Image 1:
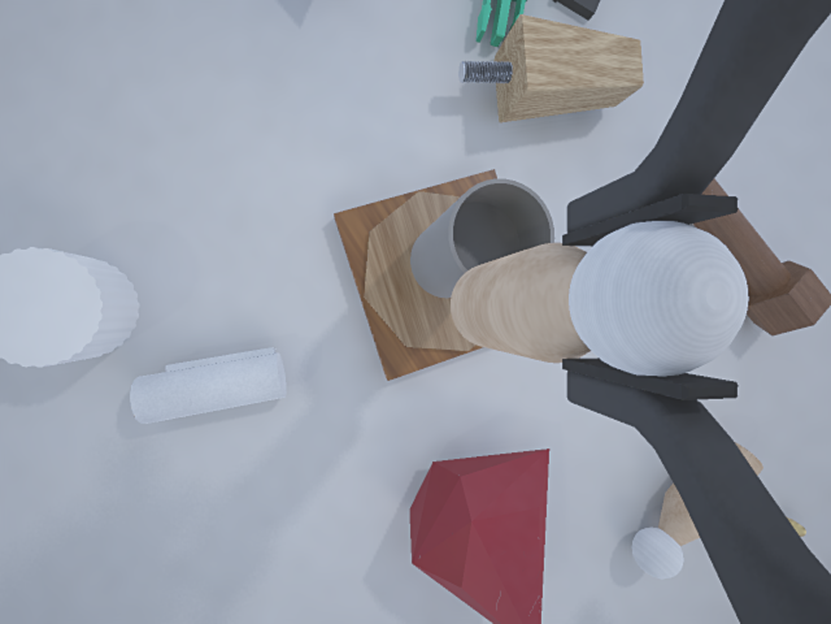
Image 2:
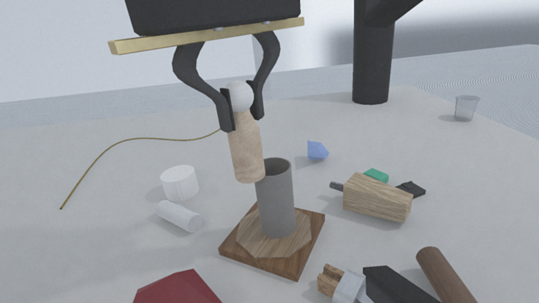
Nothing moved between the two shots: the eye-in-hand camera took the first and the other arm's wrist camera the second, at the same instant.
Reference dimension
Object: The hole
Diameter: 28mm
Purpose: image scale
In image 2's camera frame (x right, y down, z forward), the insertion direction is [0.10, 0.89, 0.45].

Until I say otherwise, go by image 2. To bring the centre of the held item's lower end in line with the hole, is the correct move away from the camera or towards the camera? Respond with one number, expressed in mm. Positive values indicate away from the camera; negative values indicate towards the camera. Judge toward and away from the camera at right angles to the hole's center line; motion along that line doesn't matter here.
9.6

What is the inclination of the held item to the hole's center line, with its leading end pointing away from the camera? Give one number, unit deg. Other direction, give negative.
0

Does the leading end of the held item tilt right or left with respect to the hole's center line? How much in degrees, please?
0 deg

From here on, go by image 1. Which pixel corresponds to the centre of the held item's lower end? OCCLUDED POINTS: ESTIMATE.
(490, 305)

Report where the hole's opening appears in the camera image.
(502, 234)

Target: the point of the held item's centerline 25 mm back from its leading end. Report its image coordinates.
(531, 303)

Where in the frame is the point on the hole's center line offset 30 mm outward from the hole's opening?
(559, 208)

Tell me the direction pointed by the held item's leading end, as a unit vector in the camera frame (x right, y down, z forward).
[-0.18, 0.00, 0.98]

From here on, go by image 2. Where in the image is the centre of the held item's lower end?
(250, 175)

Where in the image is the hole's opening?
(271, 166)

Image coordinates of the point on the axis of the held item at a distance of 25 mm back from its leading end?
(245, 145)

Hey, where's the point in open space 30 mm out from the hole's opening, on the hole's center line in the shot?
(267, 130)

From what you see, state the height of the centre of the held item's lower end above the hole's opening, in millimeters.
0.2 mm

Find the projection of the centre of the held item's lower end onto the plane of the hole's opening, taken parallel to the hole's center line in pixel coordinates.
(250, 175)

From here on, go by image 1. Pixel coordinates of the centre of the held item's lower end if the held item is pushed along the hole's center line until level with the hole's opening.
(490, 305)
